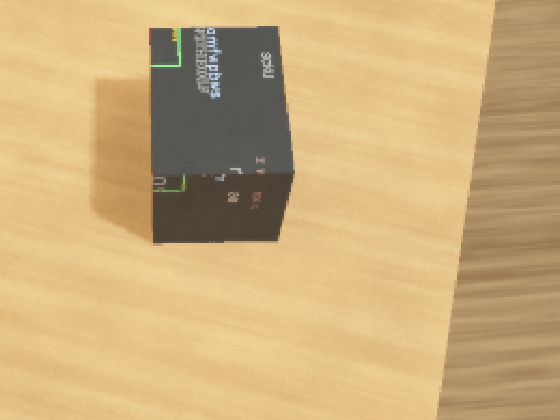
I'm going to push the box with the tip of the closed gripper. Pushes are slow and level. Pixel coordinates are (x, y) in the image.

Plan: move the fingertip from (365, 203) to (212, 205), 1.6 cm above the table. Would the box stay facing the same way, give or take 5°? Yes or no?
No
